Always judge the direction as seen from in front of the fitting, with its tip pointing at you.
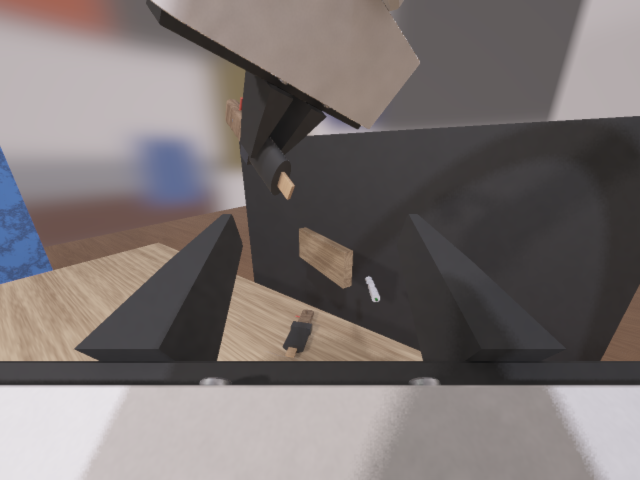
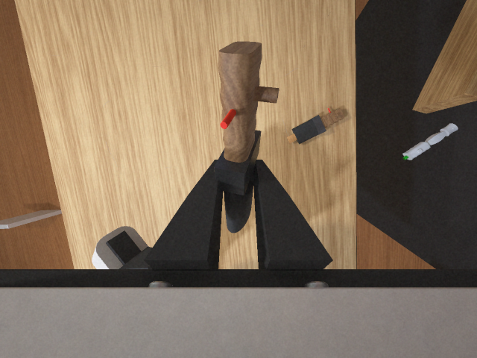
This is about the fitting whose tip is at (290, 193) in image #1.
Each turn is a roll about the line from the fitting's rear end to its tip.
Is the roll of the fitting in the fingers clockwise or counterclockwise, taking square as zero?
Counterclockwise
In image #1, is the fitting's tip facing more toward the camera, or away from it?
Toward
